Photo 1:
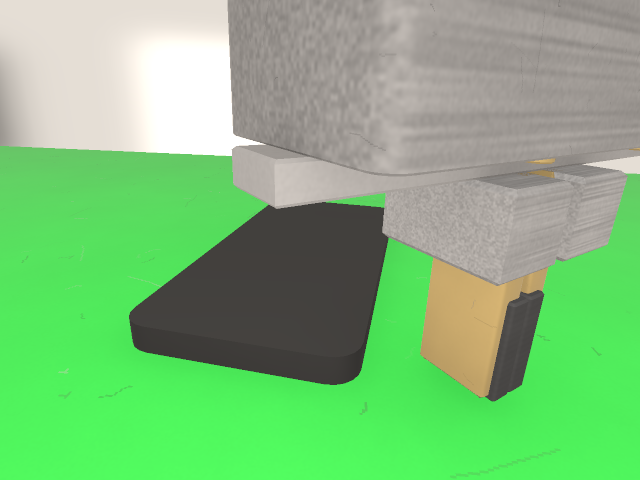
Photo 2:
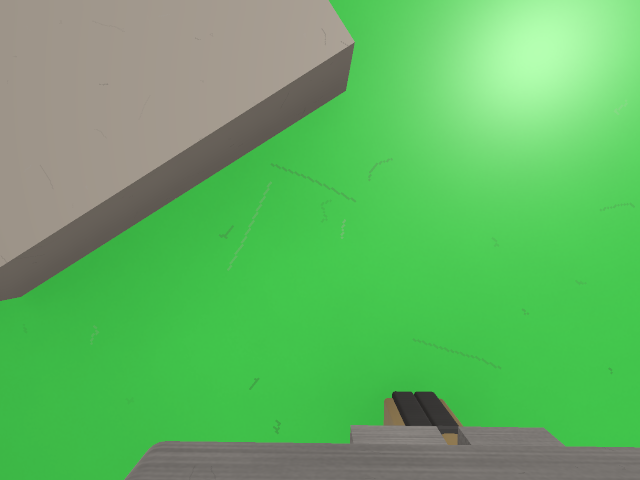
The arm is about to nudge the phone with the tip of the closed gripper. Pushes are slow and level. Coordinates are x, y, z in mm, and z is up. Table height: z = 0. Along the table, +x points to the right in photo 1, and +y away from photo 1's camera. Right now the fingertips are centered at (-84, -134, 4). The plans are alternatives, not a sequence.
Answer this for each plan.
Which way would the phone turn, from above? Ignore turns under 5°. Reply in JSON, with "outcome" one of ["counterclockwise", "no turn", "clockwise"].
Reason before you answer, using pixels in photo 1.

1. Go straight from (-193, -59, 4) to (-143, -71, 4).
Center of mass: (301, 255)
Path: (146, 245) to (263, 259)
Looking along the push, its line passes 8 mm right of the center of mass.
Pushing on the right turns it counterclockwise.
Answer: {"outcome": "counterclockwise"}

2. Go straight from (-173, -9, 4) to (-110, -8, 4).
Center of mass: (301, 255)
Path: (221, 211) to (340, 214)
Looking along the push, its line passes 57 mm left of the center of mass.
Pushing on the left turns it clockwise.
Answer: {"outcome": "clockwise"}

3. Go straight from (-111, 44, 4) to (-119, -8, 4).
Center of mass: (301, 255)
Path: (335, 191) to (324, 214)
Looking along the push, its line passes 1 mm left of the center of mass.
That leaves almost no lever to turn it.
Answer: {"outcome": "no turn"}

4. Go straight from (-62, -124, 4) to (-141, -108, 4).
Center of mass: (301, 255)
Path: (538, 344) to (256, 307)
Looking along the push, its line passes 44 mm left of the center of mass.
Pushing on the left turns it clockwise.
Answer: {"outcome": "clockwise"}

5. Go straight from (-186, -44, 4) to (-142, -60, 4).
Center of mass: (301, 255)
Path: (176, 232) to (269, 248)
The line of the push goes through the center of mass.
That leaves almost no lever to turn it.
Answer: {"outcome": "no turn"}
